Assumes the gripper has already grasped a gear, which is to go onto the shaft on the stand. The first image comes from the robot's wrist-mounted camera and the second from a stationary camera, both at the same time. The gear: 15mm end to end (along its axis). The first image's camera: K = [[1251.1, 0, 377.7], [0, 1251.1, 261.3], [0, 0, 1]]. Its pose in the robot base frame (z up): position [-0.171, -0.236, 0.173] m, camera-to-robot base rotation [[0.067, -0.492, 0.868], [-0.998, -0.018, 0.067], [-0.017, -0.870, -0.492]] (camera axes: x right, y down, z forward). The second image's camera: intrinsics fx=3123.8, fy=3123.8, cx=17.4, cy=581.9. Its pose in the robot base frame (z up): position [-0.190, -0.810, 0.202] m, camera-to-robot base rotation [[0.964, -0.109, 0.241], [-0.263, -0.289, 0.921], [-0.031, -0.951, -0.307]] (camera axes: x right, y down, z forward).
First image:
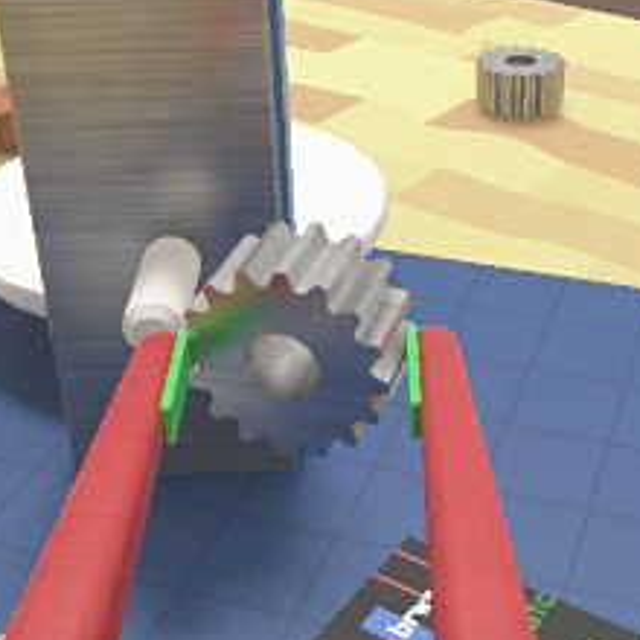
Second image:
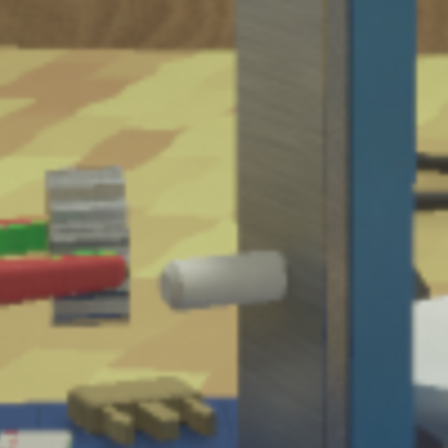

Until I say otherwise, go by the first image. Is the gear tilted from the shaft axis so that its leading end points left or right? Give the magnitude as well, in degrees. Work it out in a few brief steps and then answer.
Leading end at (316, 312)
10 mm back along its center line: (293, 347)
If it were straight, that would be at (313, 348)
The difference has a component of 19.5 px left
At about 6.81 px/mm, that's 19.5 / 6.81 = 2.9 mm
Its back end leans asin(2.9 / 10) = 17° that way, so its leading end points right
=> right, 17°

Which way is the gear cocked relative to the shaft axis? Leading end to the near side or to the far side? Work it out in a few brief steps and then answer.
Leading end at (316, 312)
10 mm back along its center line: (293, 347)
If it were straight, that would be at (313, 348)
The difference has a component of 4.3 px to the far side
At about 5.72 px/mm, that's 4.3 / 5.72 = 0.8 mm
Its back end leans asin(0.8 / 10) = 5° that way, so its leading end points to the near side
=> near side

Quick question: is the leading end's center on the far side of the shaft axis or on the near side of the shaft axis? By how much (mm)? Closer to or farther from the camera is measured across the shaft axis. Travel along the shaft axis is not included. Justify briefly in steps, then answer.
The first image: leading end at (316, 312), shaft at (152, 334)
The second image: leading end at (124, 245), shaft at (164, 287)
Let g be the gap along the axis, d the offset away from the first image's camera, and s the offset to the right in the first image
s ≈ 25.6 mm
In the first image it looks -9.6 mm out along the axis: 0.56 g + 0.82 d - 0.09 s = -9.6
In the second image it looks 7.2 mm out along the axis: 0.93 g + 0.16 d - 0.33 s = 7.2
Solving: g = 20.8 mm, d = -23.1 mm
=> near side, 23.1 mm
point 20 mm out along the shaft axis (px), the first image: (133, 402)
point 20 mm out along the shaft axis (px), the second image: (77, 296)
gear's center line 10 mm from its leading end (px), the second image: (75, 247)
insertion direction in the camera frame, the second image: [0.94, -0.13, 0.31]
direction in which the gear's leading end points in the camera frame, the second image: [1.00, -0.05, 0.02]
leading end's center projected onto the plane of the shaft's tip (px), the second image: (218, 235)
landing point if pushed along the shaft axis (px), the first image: (320, 247)
